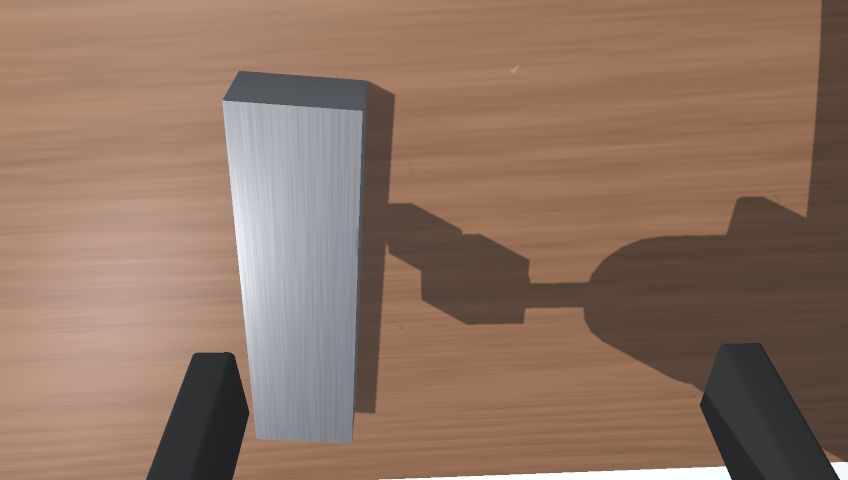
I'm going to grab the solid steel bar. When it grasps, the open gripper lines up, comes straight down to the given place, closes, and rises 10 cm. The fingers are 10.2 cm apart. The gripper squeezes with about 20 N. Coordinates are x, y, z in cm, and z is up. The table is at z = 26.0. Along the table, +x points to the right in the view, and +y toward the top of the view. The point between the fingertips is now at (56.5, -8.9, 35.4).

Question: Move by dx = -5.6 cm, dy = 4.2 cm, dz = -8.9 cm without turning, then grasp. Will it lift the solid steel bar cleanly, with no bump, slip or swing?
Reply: No.

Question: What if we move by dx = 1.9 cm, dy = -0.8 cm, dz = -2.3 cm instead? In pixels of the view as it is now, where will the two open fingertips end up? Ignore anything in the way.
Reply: (342, 334) and (744, 327)

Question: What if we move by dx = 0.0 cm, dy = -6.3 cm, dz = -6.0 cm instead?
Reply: (308, 377) and (601, 372)

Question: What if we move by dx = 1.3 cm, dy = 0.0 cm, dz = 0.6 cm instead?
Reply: (299, 405) and (780, 397)

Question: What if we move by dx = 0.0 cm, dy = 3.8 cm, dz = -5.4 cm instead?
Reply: (264, 116) and (670, 109)

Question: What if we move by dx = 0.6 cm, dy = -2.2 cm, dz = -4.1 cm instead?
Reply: (304, 328) and (658, 322)

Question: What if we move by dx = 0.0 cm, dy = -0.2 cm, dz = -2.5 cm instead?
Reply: (265, 311) and (670, 304)
